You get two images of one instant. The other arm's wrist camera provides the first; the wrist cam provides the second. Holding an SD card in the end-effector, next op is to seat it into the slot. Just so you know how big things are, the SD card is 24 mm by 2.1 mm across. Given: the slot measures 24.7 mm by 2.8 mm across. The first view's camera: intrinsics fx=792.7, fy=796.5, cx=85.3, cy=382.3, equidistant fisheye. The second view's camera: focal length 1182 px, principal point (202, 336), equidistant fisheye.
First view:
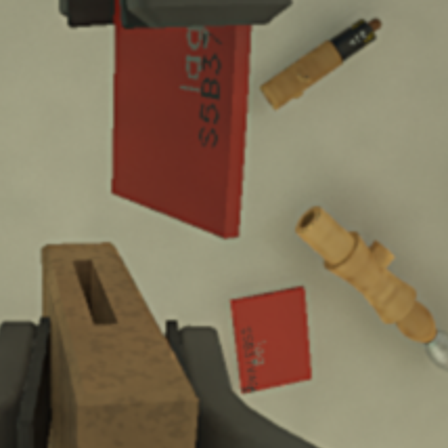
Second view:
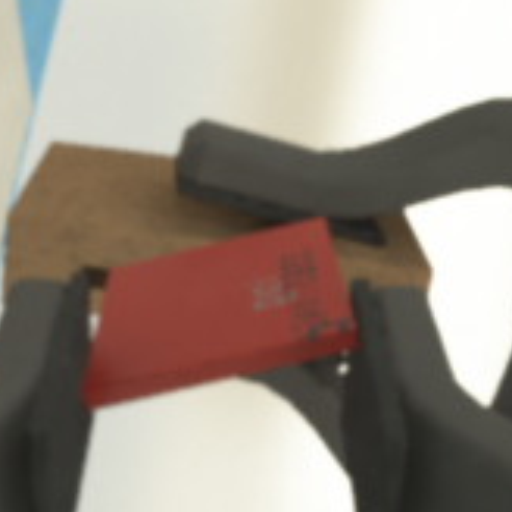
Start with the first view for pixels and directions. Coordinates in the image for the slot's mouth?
(92, 288)
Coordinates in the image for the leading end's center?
(169, 214)
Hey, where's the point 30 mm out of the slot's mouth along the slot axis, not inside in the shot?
(94, 46)
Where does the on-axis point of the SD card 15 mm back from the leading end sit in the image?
(174, 89)
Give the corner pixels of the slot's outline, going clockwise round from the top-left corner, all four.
(71, 260), (91, 259), (118, 324), (93, 325)
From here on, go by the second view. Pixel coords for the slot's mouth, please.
(183, 289)
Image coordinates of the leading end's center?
(218, 251)
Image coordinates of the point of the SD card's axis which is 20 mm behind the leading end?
(219, 318)
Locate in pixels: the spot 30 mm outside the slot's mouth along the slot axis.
(172, 398)
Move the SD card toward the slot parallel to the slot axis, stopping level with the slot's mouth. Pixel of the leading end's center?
(219, 223)
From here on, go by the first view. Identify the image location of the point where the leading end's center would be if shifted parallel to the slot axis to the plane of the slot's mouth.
(165, 295)
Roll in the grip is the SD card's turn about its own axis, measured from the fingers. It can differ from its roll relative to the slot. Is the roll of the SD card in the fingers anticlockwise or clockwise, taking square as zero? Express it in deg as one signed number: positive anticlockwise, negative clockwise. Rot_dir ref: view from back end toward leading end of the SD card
+15
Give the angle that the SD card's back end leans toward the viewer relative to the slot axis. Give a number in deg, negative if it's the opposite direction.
0
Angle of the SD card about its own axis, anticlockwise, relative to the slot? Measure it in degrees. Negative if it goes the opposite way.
+22
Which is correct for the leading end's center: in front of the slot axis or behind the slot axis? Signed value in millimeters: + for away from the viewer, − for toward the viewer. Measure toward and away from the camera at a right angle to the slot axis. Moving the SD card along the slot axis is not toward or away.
-1.6
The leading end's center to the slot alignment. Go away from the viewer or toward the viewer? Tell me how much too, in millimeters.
Away, 1.6 mm
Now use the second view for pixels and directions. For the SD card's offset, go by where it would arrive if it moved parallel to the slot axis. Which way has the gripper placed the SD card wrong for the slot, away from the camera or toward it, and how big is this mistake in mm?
Toward the camera, 8.5 mm.
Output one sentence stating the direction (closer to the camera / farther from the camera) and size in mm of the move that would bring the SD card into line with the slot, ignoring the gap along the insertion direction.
Move it 8.5 mm farther from the camera.
